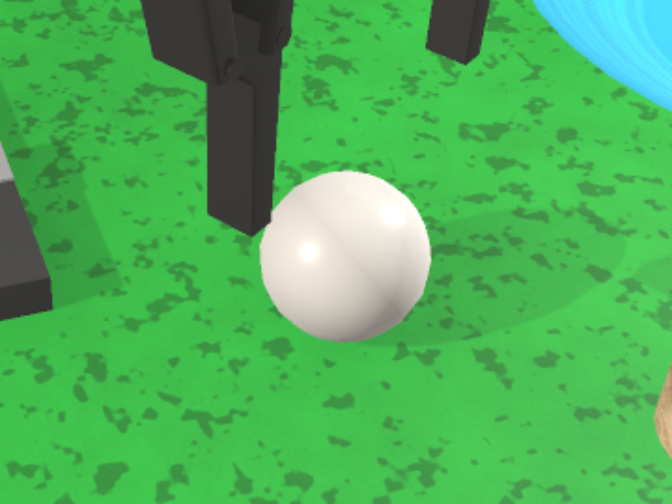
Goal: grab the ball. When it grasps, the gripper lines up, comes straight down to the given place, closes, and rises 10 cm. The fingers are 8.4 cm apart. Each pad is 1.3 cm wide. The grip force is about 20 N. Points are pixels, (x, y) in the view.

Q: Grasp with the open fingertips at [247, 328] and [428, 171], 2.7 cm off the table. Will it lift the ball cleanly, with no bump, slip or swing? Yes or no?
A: Yes
